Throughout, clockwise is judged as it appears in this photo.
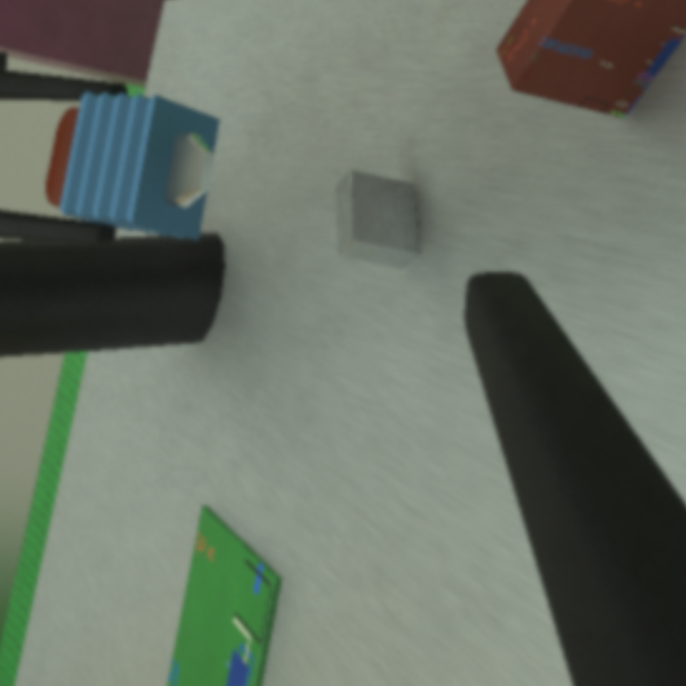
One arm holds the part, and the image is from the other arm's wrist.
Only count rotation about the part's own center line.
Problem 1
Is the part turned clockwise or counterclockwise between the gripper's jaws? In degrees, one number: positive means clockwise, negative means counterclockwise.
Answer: 8.0
